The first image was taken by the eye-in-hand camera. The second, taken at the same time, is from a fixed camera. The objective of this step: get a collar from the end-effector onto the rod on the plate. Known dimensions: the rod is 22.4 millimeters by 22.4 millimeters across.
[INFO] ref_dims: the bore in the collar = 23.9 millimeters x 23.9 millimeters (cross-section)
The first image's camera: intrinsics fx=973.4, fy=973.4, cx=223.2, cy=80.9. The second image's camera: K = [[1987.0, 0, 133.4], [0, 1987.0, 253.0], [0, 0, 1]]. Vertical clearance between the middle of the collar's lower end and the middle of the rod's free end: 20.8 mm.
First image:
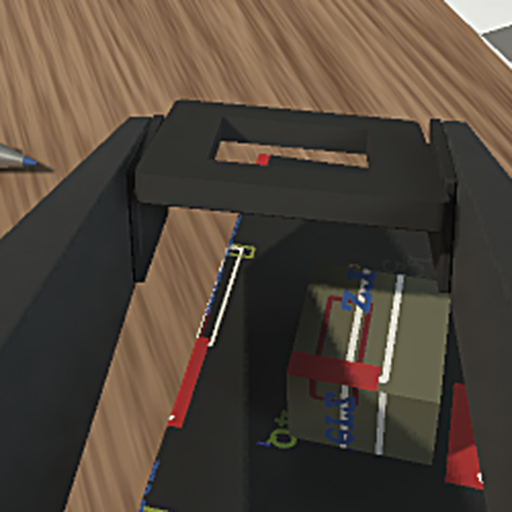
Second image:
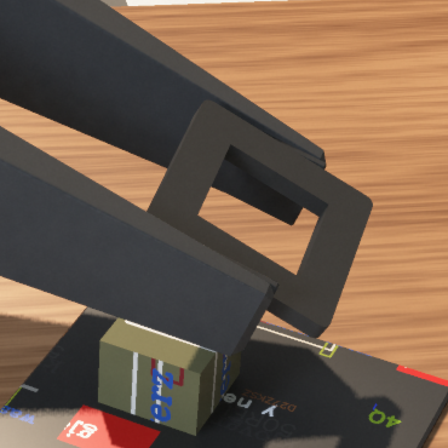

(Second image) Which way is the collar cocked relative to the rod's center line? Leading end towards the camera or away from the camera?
away
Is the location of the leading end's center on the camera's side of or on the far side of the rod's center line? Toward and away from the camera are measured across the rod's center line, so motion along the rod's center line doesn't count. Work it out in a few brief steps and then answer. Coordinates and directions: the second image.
The second image: leading end at [255, 222], rod at [173, 326]
The first image: leading end at [291, 170], rod at [372, 327]
Let g be the gap along the axis, d the offset away from the second image's camera, and s the offset to the right in the second image
s ≈ 15.1 mm
In the second image it looks 22.0 mm out along the axis: 0.78 g + 0.62 d - 0.01 s = 22.0
In the first image it looks -13.5 mm across the axis (right is positive): -0.96 d - 0.28 s = -13.5
Solving: g = 20.7 mm, d = 9.7 mm
Answer: far side
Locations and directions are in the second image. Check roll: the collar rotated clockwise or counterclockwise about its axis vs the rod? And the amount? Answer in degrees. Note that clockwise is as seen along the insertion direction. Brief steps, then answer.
Across its leading end, its midline runs from [167, 168] to [341, 275]
Matched to the rod, that would run from [173, 159] to [336, 285]
So it's rolled about 9° counterclockwise
Answer: counterclockwise, 9 degrees
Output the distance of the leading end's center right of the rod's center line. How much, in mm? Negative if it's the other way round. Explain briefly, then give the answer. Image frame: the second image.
Leading end at [255, 222], rod at [173, 326]
Gap along the axis ≈ 20.8 mm
Pushed straight on, it lands at [247, 303]
Its miss has a component of 73.0 px right
Scale that way ≈ 4.84 px/mm
Offset = 73.0 / 4.84 = 15.1 mm
Answer: 15.1
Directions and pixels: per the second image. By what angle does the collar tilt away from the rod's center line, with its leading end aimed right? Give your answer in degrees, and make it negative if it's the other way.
-24
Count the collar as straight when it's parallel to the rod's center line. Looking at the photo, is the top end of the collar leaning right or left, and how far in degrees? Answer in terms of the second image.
Right, 24°
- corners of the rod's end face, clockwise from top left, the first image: [314, 261], [452, 283], [439, 403], [286, 374]
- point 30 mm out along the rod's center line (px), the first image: [380, 187]
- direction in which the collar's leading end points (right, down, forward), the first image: [-0.07, 0.97, 0.22]
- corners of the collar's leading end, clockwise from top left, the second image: [196, 109], [364, 213], [317, 342], [135, 232]
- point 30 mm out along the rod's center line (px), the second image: [180, 206]
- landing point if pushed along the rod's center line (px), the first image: [293, 261]
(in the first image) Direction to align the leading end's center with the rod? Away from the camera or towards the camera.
towards
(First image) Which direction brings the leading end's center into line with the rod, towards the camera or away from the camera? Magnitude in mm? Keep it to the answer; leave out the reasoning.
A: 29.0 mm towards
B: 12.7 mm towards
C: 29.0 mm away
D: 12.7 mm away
B
